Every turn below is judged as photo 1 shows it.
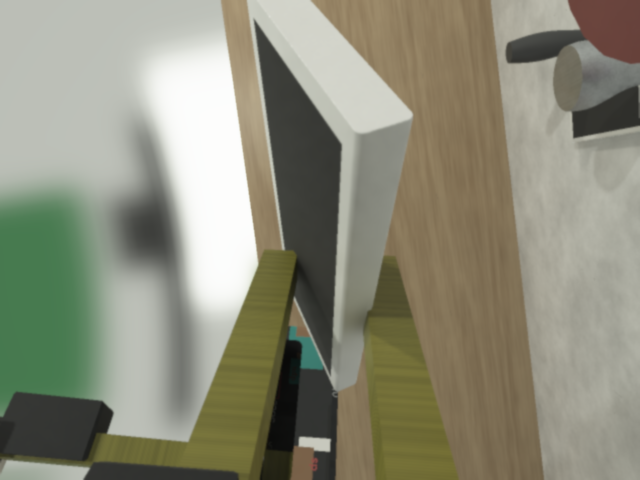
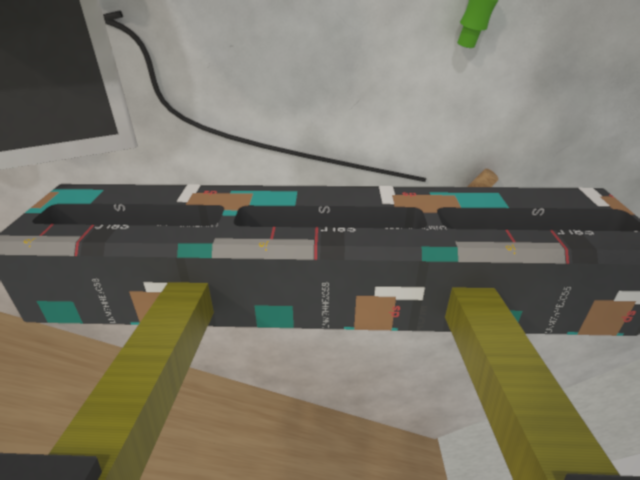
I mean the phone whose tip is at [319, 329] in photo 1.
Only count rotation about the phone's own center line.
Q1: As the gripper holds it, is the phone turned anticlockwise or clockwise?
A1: Anticlockwise
